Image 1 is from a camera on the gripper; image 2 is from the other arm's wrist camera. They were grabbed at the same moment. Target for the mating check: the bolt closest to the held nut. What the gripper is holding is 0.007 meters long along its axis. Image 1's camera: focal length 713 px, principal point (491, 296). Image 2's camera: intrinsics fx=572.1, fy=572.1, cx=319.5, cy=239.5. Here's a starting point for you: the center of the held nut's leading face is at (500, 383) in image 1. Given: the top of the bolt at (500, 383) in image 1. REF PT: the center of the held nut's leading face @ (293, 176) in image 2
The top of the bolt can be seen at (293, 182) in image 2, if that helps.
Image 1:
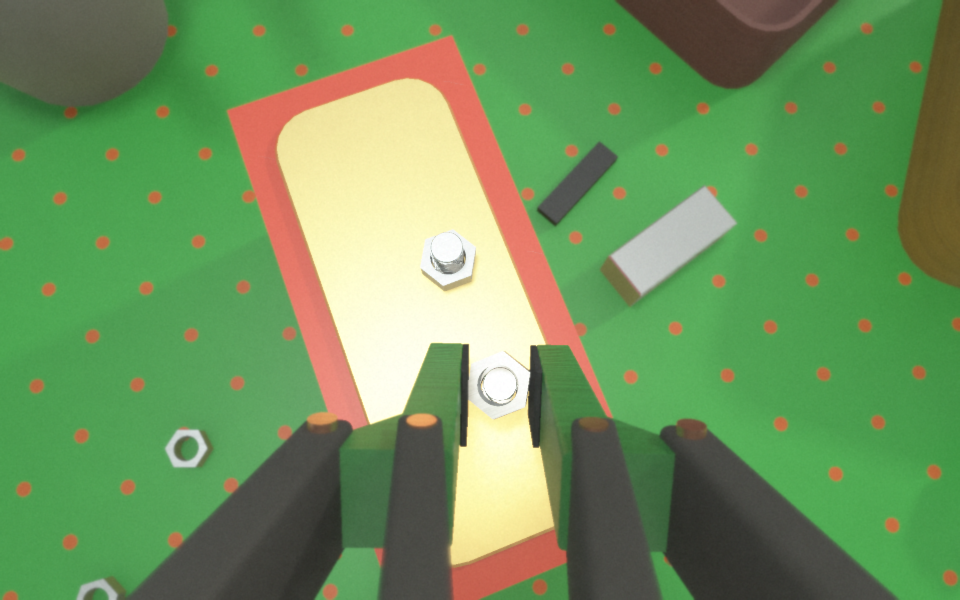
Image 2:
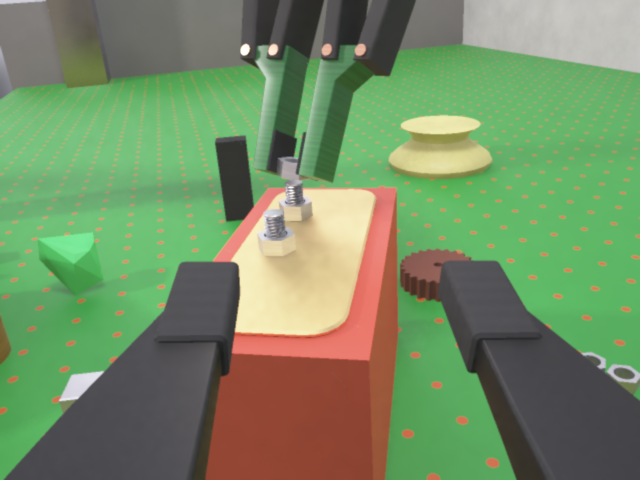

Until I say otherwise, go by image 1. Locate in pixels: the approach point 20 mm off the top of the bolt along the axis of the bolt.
(503, 373)
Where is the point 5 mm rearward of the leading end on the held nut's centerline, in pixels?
(498, 384)
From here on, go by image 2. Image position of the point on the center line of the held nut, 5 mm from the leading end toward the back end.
(294, 164)
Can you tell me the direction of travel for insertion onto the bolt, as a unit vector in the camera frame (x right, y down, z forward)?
[0.06, 0.91, 0.41]
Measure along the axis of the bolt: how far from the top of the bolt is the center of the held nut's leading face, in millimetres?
2.5 mm
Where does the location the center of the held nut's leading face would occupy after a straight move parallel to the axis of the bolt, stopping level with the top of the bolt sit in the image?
(293, 182)
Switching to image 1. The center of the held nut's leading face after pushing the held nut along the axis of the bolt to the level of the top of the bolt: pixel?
(500, 384)
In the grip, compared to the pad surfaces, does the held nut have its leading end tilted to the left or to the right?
Right
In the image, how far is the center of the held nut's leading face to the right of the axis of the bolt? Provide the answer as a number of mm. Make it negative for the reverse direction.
0.0
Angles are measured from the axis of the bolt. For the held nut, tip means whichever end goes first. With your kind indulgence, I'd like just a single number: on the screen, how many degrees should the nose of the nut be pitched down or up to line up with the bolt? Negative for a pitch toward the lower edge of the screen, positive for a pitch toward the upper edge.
-10°
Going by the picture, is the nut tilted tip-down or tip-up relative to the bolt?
tip-up
